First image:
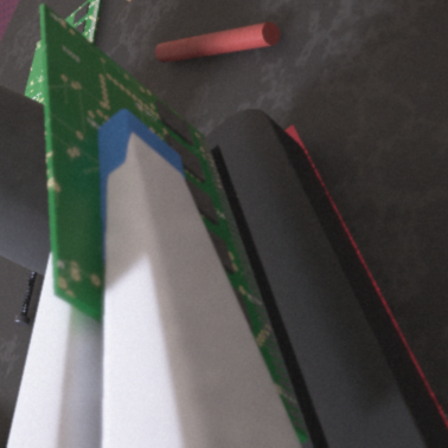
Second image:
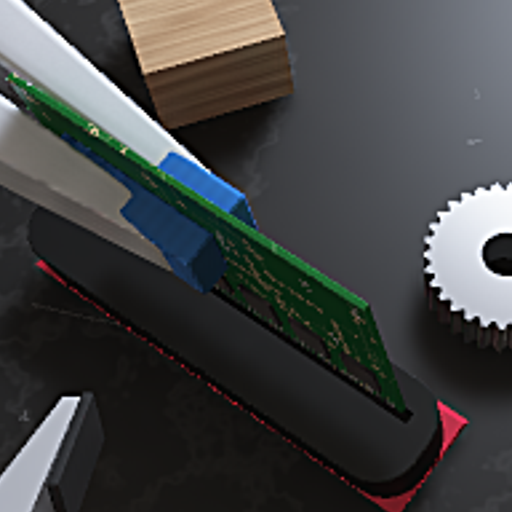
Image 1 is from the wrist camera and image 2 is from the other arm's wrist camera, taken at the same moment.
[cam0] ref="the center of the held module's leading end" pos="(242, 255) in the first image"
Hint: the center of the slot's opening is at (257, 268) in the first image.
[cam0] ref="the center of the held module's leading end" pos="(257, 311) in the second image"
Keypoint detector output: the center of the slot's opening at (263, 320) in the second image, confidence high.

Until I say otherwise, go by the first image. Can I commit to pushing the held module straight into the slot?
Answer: Yes. It's lined up and straight, so push it straight in.
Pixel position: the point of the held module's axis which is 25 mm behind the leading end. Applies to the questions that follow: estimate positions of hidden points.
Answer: (173, 204)
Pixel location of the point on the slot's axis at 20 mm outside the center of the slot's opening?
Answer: (204, 228)
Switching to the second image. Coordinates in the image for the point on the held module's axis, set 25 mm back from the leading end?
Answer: (230, 269)
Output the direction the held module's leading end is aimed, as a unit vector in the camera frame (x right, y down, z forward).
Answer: [0.06, 0.34, 0.94]
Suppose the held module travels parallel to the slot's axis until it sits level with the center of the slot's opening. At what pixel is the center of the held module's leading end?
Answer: (263, 321)
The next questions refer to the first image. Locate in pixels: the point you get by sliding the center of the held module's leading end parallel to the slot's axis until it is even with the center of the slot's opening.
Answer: (258, 267)
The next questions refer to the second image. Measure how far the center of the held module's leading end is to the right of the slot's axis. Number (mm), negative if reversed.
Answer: -0.1
